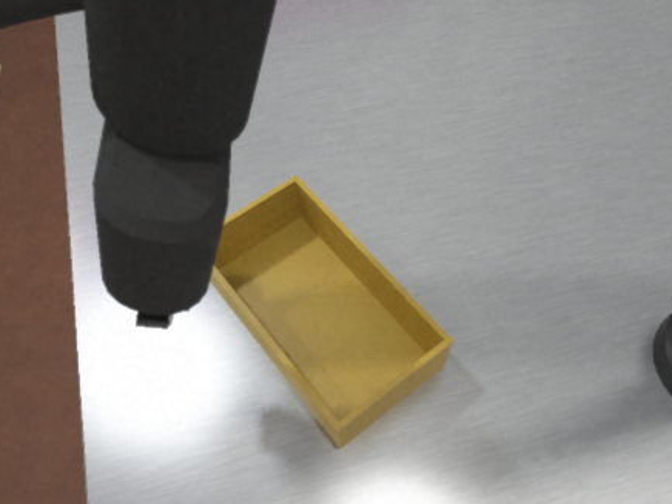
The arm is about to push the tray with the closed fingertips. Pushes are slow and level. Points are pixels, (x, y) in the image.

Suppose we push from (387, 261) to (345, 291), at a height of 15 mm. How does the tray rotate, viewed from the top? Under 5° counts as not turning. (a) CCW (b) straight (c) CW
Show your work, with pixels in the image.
In the image, it goes mostly left.
The center of mass is at (318, 309).
The push's line passes through the center of mass.
Pushing left, through the center of mass, slides it with almost no turn.
Answer: b
